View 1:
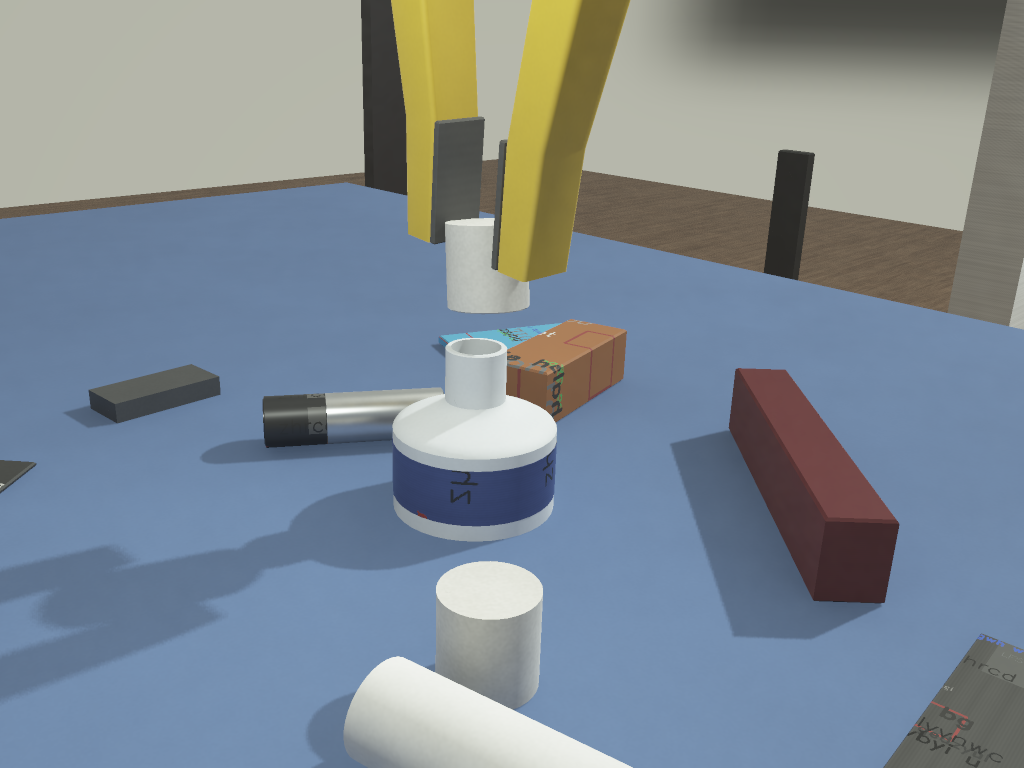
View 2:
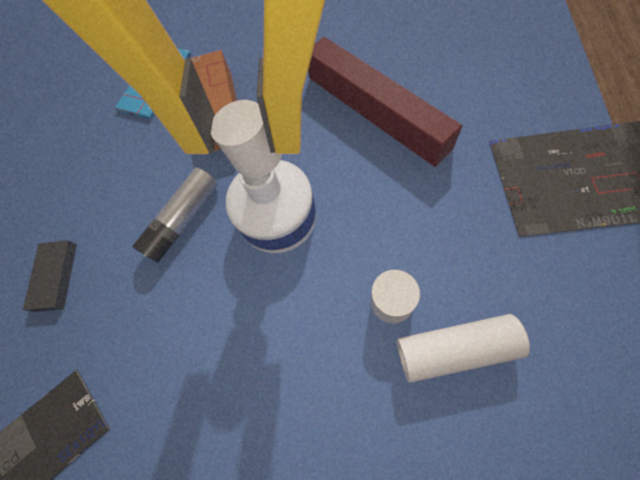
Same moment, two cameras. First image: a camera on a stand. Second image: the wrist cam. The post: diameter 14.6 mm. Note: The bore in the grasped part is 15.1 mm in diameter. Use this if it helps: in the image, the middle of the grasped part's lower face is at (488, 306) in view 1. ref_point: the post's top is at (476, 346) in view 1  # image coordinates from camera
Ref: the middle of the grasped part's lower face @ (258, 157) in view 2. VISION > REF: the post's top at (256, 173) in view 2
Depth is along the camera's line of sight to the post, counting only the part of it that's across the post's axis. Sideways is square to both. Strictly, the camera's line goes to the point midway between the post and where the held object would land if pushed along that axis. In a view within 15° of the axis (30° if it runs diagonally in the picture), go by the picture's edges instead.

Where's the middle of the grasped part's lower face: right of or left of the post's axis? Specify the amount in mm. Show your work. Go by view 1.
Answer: Bottom at (488, 306), post at (476, 346)
Gap along the axis ≈ 10.5 mm
Pushed straight on, it lands at (487, 350)
Its miss has a component of 11.2 px right
Scale that way ≈ 4.27 px/mm
Offset = 11.2 / 4.27 = 2.6 mm
=> 2.6 mm right
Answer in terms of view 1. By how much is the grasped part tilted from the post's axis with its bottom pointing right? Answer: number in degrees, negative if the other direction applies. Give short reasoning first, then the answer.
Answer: Bottom at (488, 306)
10 mm back along its center line: (487, 263)
If it were straight, that would be at (489, 264)
The difference has a component of 1.8 px left
At about 4.41 px/mm, that's 1.8 / 4.41 = 0.4 mm
Its rear end leans asin(0.4 / 10) = 2° that way, so its bottom points right
=> 2
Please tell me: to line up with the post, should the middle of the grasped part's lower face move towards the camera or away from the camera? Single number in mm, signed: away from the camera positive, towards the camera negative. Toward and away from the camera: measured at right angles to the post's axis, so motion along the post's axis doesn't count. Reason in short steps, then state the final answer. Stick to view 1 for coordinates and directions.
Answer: View 1: bottom at (488, 306), post at (476, 346)
View 2: bottom at (258, 157), post at (256, 173)
Let g be the gap along the axis, d the offset away from view 1's camera, and s the offset to the right in view 1
s ≈ 2.6 mm
In view 1 it looks 9.2 mm out along the axis: 0.95 g + 0.31 d = 9.2
In view 2 it looks 5.0 mm out along the axis: 0.58 g + 0.76 d + 0.29 s = 5.0
Solving: g = 10.5 mm, d = -2.4 mm
=> 2.4
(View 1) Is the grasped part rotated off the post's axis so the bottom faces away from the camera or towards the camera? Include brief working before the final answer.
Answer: Bottom at (488, 306)
10 mm back along its center line: (487, 263)
If it were straight, that would be at (489, 264)
The difference has a component of 1.0 px away from the camera
At about 1.02 px/mm, that's 1.0 / 1.02 = 1.0 mm
Its rear end leans asin(1.0 / 10) = 6° that way, so its bottom points towards the camera
=> Towards
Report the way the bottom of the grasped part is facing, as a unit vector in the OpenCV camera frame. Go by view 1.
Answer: [0.01, 0.97, 0.25]
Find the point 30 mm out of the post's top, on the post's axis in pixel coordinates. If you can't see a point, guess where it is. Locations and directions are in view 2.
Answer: (231, 124)
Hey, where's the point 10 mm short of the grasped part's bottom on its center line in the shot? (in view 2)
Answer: (247, 140)
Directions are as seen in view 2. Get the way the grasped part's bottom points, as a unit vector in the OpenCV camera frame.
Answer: [0.20, 0.39, 0.90]
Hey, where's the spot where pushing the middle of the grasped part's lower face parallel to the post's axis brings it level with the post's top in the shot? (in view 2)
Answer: (264, 172)
